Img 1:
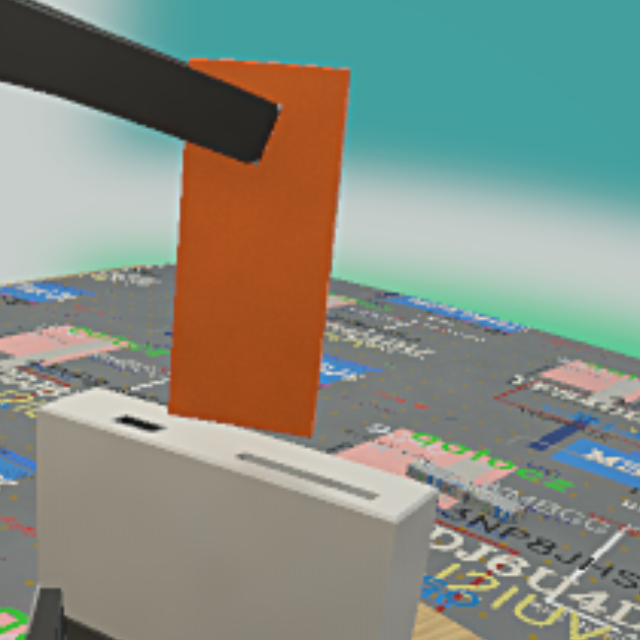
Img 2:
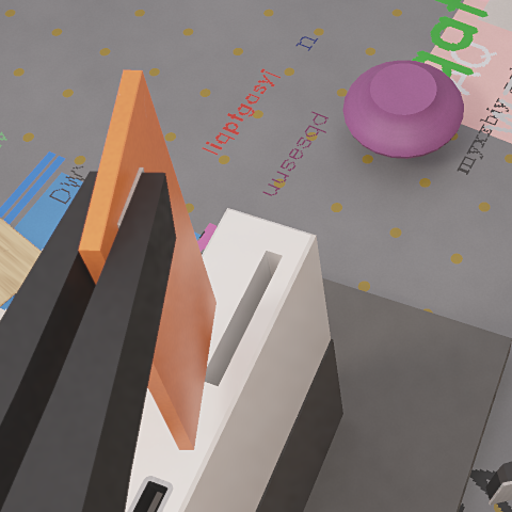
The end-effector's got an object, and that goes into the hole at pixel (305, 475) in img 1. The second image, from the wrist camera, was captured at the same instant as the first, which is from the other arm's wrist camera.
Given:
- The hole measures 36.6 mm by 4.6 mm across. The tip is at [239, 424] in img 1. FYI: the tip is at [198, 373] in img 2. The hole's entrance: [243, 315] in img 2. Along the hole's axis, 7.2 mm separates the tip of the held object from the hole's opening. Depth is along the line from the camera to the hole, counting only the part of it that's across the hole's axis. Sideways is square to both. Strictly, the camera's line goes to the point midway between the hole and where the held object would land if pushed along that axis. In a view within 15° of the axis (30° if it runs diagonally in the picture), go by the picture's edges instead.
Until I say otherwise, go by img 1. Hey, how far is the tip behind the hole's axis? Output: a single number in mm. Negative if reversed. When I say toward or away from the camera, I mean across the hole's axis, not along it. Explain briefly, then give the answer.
Img 1: tip at [239, 424], hole at [305, 475]
Img 2: tip at [198, 373], hole at [243, 315]
Let g be the gap along the axis, d the offset away from img 1's camera, and s the offset to the right in img 1
s ≈ -16.4 mm
In img 1 it looks 10.1 mm out along the axis: 0.93 g + 0.37 d + 0.01 s = 10.1
In img 2 it looks -12.7 mm across the axis (right is positive): -0.99 d + 0.17 s = -12.7
Solving: g = 7.1 mm, d = 10.0 mm
=> 10.0
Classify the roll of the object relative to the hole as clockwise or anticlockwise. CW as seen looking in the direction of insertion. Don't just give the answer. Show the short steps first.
Across its tip, its midline runs from [169, 413] to [312, 436]
Matched to the hole, that would run from [180, 407] to [304, 443]
So it's rolled about 18° anticlockwise
=> Anticlockwise
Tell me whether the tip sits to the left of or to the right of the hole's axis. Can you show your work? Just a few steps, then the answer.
Tip at [239, 424], hole at [305, 475]
Gap along the axis ≈ 7.2 mm
Pushed straight in, it lands at [237, 452]
Its miss has a component of 69.7 px to the left
Scale that way ≈ 4.25 px/mm
Offset = 69.7 / 4.25 = 16.4 mm
=> Left
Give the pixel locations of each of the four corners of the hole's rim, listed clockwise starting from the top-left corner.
[233, 457], [244, 452], [380, 494], [371, 500]
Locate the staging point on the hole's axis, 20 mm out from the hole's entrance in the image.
[314, 392]
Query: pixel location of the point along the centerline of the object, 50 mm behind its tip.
[257, 214]
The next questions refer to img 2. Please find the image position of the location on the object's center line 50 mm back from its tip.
[154, 261]
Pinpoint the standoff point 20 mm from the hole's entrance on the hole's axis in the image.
[231, 274]
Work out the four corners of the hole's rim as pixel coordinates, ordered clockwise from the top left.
[265, 250], [282, 255], [218, 386], [200, 380]
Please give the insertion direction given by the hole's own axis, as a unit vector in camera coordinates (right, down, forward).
[-0.01, 0.60, 0.80]
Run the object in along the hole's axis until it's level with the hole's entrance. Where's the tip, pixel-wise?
[204, 386]
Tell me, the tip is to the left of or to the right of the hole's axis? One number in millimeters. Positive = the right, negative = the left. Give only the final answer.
-13.5
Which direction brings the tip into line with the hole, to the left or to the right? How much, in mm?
Right, 13.5 mm
